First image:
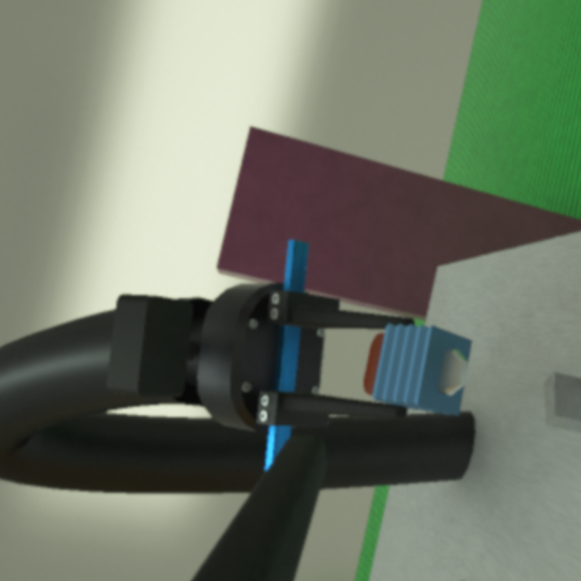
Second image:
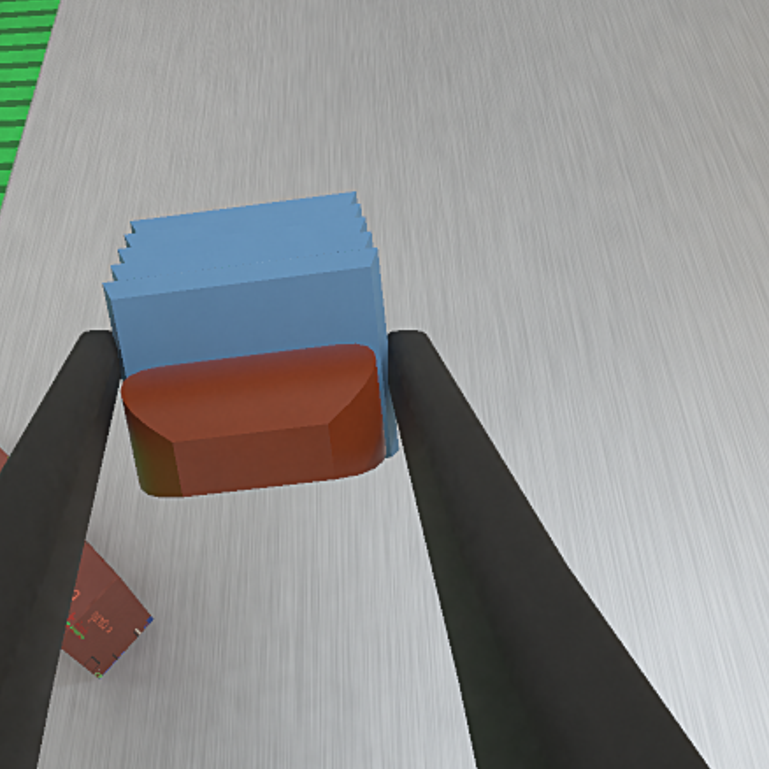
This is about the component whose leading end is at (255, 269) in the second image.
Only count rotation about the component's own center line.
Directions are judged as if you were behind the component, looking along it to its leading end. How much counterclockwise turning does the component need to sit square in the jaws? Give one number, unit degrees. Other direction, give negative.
-8
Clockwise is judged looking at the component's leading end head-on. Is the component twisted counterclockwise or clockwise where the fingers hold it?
Clockwise
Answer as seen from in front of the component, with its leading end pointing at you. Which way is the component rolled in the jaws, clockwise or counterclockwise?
Clockwise
